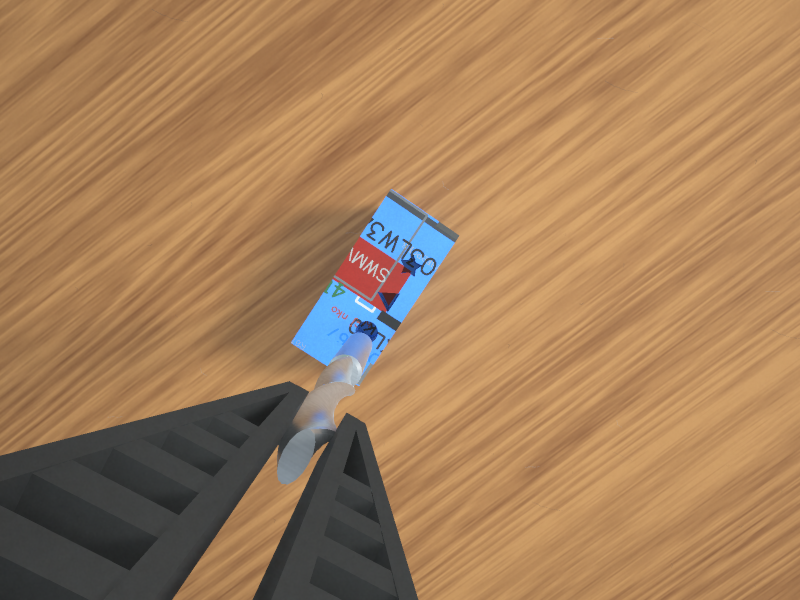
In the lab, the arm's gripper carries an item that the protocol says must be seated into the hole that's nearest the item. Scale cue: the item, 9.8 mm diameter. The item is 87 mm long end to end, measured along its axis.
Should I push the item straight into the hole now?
Yes. It's lined up and straight, so push it straight in.
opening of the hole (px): (366, 332)
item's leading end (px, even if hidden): (359, 344)
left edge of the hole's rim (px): (355, 332)
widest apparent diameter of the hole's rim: 22 px
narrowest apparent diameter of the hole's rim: 22 px
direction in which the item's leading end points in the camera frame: [-0.02, -0.09, 1.00]
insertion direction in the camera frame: [-0.02, -0.09, 1.00]
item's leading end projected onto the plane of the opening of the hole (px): (366, 332)
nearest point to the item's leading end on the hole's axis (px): (359, 344)
